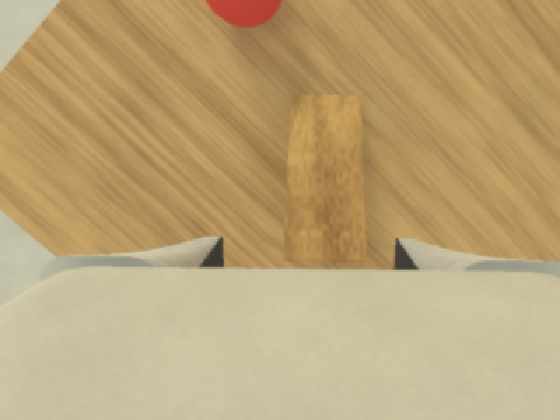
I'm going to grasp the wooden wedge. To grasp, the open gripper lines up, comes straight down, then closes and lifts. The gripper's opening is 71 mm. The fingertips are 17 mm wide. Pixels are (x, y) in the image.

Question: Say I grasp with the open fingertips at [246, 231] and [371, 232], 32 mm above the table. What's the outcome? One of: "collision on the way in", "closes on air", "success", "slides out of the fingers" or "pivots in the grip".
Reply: success
